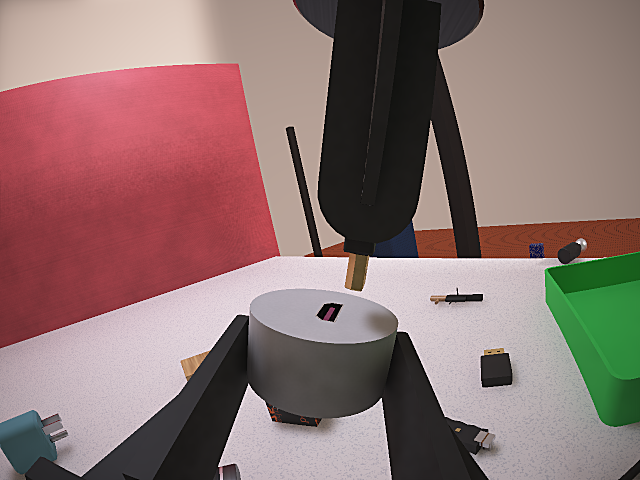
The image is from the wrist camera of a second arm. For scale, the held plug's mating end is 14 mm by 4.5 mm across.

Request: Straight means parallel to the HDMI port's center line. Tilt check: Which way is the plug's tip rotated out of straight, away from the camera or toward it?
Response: The tip is rotated 6° toward the camera.
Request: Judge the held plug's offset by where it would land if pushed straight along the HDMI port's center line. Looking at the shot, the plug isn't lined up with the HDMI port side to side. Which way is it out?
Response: Right
